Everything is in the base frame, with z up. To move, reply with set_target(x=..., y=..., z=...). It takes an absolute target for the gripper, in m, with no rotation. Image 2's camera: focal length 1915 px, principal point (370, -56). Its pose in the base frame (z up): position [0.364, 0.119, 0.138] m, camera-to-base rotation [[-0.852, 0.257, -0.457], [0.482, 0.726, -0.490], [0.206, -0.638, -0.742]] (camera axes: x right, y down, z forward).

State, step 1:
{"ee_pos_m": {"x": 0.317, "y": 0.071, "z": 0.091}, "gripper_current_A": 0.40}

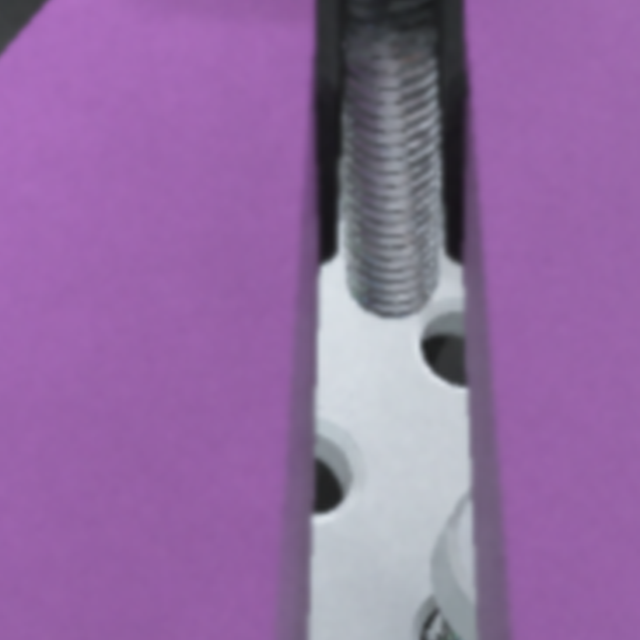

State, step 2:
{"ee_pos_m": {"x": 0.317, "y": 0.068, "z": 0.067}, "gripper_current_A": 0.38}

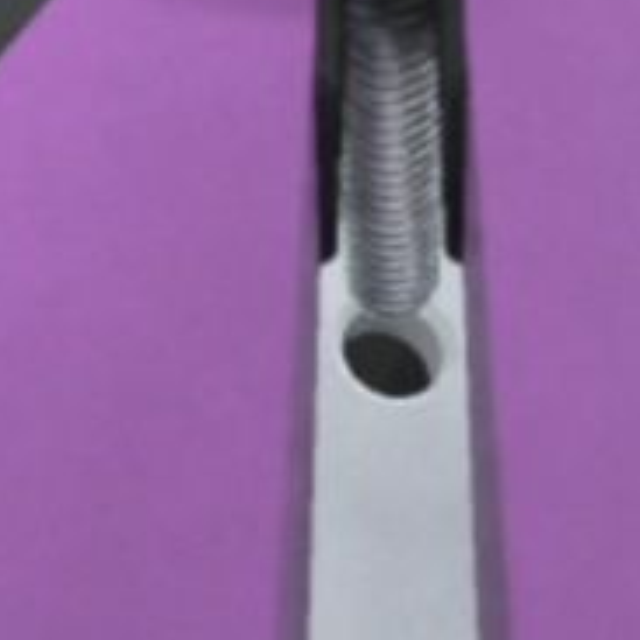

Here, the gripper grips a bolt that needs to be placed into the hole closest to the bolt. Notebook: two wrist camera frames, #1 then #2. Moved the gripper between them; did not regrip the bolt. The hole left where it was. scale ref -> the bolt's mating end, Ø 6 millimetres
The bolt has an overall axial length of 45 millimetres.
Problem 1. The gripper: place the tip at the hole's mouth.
set_target(x=0.315, y=0.069, z=0.058)
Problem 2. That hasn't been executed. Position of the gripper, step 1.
{"x": 0.317, "y": 0.071, "z": 0.091}
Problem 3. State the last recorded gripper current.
0.38 A
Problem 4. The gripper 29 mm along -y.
set_target(x=0.317, y=0.039, z=0.067)
